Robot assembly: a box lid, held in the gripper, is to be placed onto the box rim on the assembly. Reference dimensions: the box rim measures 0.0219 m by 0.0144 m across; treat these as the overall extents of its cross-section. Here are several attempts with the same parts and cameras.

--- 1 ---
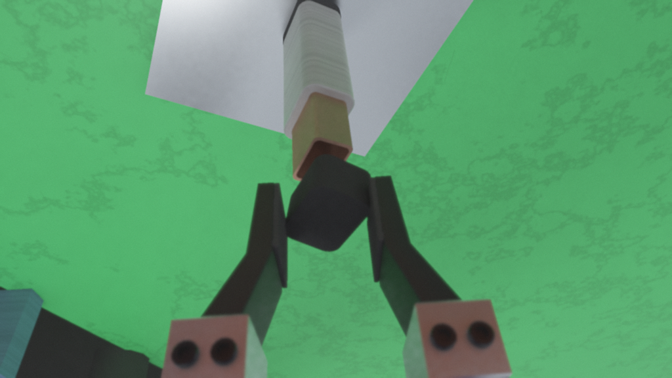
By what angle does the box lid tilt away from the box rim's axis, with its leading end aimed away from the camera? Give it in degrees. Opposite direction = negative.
5
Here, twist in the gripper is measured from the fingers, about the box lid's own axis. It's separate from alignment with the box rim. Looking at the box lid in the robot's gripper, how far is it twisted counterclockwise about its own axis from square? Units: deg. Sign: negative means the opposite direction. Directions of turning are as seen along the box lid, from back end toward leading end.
-29
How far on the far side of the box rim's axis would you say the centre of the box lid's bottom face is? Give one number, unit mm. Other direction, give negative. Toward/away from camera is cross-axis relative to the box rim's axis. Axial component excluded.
-2.8

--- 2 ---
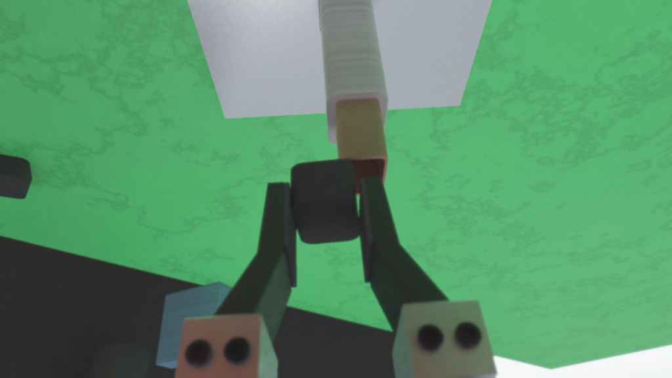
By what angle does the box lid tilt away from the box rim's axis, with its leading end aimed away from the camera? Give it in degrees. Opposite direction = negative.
0
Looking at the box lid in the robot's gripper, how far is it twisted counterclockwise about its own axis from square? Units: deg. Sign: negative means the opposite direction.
4

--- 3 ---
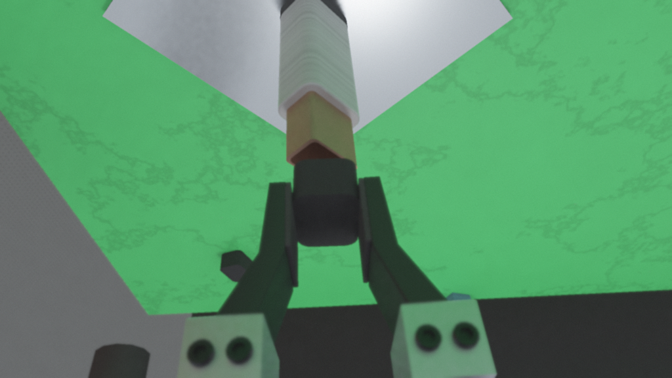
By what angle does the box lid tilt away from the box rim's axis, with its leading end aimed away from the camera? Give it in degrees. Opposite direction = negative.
1
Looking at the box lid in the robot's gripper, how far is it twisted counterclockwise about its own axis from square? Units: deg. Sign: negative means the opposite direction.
0
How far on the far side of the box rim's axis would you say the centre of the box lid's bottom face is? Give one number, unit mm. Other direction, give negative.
-2.2
